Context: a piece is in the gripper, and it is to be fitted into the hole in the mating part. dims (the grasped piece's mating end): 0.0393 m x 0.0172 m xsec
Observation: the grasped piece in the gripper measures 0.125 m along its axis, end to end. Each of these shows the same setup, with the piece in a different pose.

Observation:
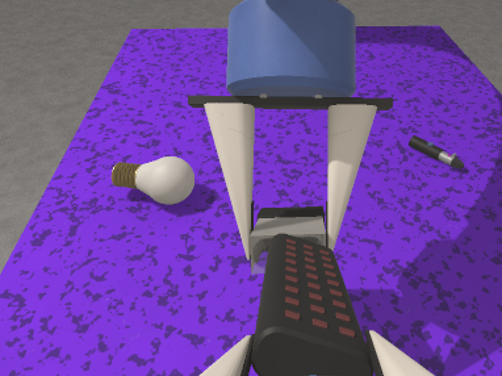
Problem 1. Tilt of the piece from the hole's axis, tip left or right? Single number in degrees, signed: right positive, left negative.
-2

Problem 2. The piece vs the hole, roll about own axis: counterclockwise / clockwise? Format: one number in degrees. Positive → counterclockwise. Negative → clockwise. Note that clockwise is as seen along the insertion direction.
-20

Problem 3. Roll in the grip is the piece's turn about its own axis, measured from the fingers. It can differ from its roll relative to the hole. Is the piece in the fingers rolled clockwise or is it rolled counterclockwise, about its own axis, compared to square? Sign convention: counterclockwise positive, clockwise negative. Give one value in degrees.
-20

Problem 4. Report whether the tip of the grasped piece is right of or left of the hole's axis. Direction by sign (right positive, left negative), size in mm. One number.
7.7

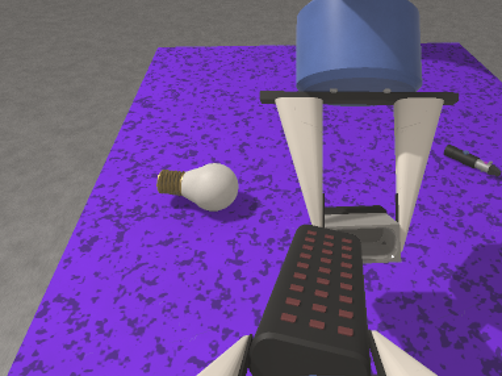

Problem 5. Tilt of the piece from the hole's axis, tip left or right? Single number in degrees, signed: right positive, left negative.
5

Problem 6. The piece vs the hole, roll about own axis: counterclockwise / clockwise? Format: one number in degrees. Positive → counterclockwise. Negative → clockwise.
-14

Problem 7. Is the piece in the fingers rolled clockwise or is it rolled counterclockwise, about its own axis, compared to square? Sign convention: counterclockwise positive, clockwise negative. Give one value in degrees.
-13

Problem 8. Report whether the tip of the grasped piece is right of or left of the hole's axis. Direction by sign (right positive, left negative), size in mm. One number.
-21.3

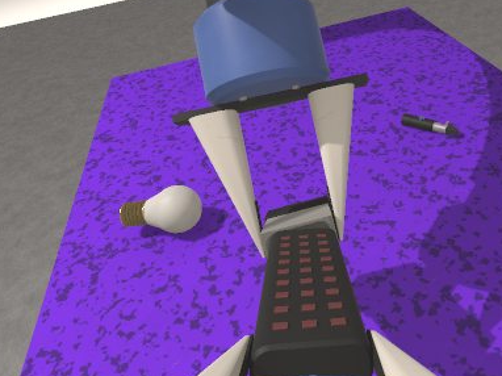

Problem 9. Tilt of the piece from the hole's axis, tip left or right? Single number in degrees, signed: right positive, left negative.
-1

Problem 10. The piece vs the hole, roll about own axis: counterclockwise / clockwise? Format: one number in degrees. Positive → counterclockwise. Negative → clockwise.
-11

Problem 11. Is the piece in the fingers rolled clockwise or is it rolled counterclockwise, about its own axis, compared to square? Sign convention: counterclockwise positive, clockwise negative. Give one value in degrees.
2

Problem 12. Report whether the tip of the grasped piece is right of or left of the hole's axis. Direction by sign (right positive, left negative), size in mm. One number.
1.9

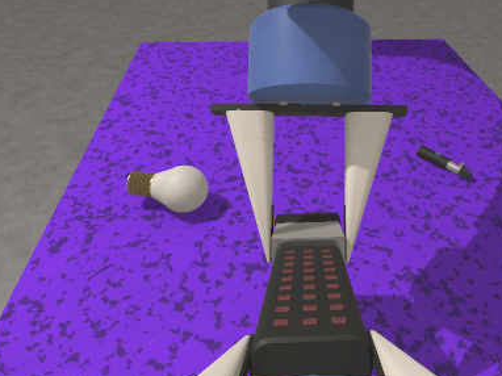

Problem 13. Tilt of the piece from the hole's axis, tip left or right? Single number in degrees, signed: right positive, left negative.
0

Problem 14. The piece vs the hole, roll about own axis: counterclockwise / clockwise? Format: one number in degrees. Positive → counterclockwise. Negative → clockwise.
0

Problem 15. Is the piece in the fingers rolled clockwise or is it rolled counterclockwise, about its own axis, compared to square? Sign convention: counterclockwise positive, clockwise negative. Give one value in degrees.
0

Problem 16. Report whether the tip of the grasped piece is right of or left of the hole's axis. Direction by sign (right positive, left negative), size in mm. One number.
0.0

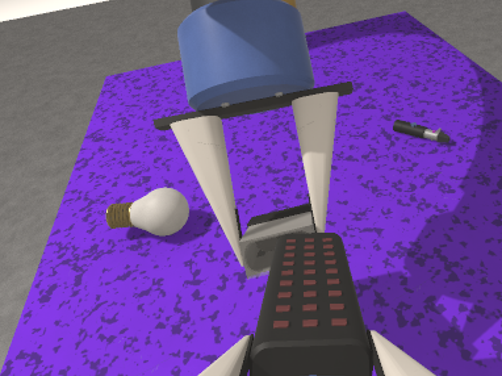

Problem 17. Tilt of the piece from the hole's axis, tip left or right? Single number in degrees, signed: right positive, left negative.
0

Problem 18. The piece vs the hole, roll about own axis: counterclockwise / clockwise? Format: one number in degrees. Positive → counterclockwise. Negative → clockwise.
-12

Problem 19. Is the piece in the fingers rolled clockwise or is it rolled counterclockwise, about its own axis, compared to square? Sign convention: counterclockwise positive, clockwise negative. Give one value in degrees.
0

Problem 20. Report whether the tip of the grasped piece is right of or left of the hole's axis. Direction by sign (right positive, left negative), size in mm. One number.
17.6
